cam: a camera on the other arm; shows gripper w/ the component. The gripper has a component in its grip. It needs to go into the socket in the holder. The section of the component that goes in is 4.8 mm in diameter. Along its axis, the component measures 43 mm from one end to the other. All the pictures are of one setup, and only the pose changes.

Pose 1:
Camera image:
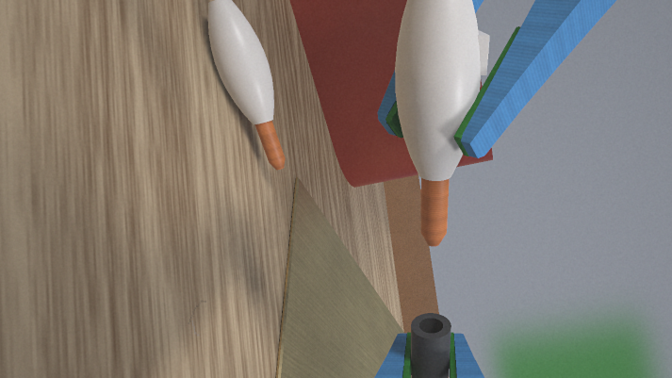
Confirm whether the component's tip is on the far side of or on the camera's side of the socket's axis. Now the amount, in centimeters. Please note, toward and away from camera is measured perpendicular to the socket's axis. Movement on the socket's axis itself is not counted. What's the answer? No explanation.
0.0 cm

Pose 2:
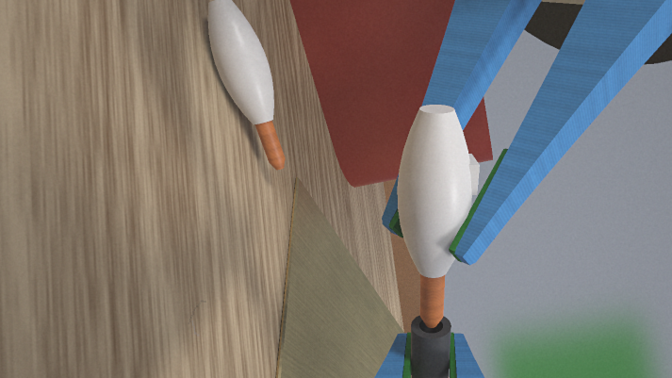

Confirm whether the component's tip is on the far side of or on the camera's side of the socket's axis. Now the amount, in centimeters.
0.0 cm

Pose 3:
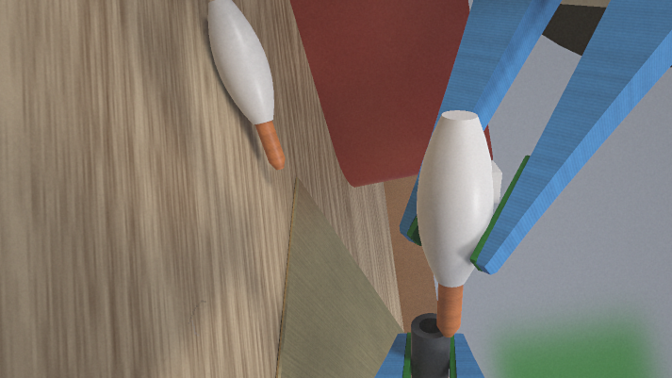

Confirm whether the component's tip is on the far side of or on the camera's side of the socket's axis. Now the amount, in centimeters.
camera's side, 0.3 cm

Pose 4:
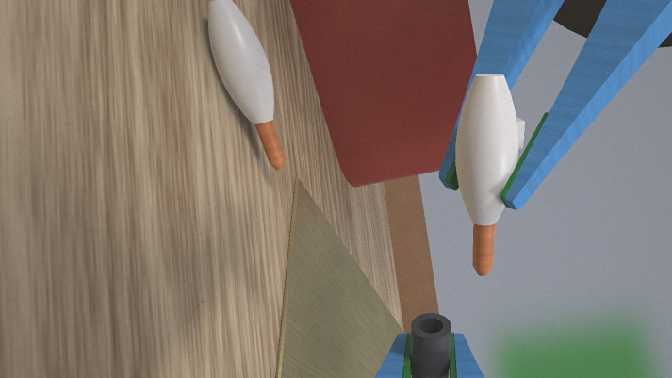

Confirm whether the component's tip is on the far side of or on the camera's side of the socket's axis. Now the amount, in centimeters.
far side, 1.8 cm

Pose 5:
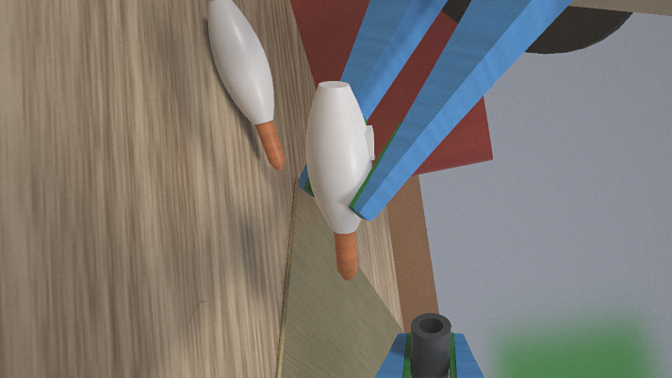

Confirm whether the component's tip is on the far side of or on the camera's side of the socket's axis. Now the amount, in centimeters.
far side, 1.9 cm

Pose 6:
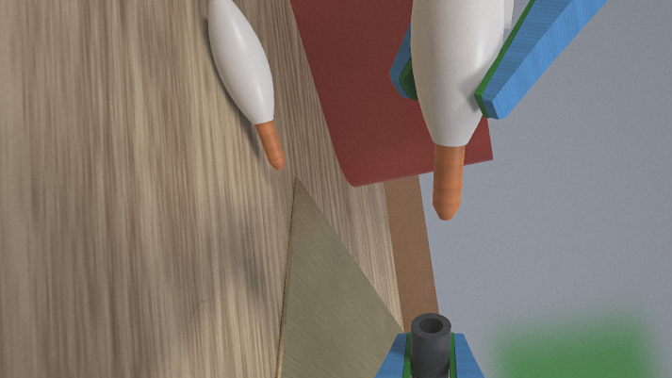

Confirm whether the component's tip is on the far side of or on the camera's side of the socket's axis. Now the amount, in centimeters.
camera's side, 0.2 cm
